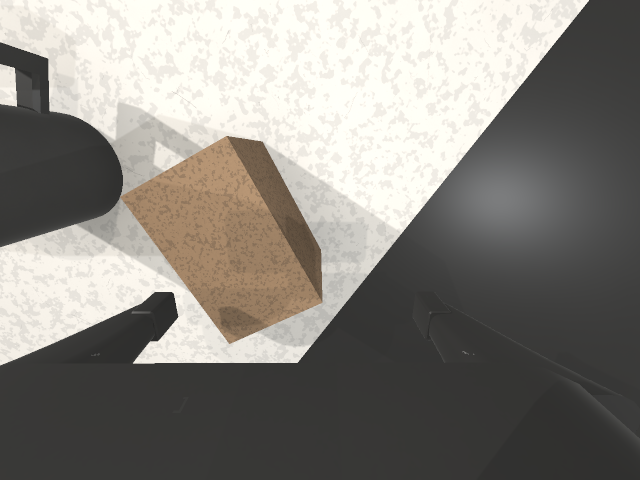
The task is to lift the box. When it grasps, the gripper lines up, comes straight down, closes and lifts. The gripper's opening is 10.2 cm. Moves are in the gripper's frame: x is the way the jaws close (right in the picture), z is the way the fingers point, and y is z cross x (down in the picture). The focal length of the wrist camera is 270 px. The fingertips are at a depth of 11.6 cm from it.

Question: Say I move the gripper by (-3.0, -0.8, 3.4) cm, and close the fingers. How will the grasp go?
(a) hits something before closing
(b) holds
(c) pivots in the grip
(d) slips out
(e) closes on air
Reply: b

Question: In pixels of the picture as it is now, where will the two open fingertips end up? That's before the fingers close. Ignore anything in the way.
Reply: (148, 257) and (338, 257)

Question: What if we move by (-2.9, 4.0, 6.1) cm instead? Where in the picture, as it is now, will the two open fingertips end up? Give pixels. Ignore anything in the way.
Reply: (189, 306) and (336, 306)

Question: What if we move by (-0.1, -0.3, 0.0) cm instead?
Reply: (173, 299) and (412, 298)
